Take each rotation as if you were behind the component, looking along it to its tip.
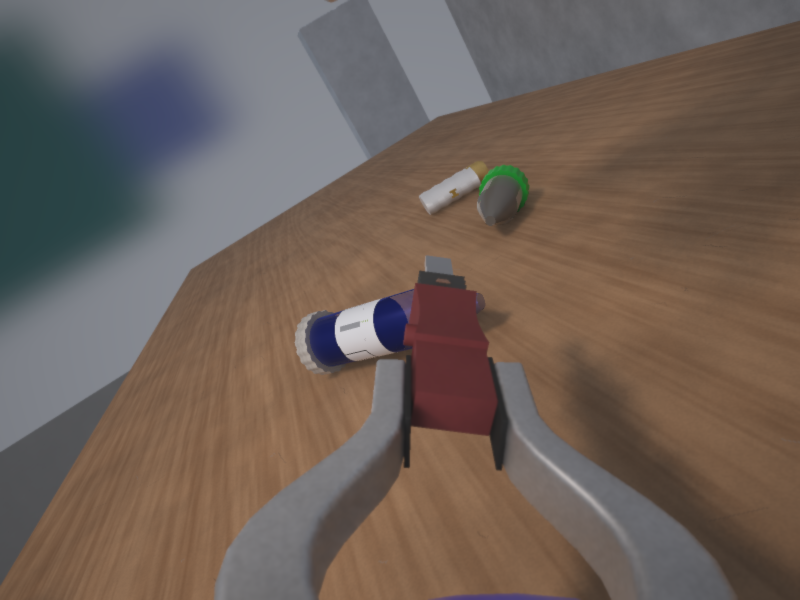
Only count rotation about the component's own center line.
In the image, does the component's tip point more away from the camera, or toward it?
away
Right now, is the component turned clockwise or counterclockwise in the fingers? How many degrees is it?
6.8° clockwise
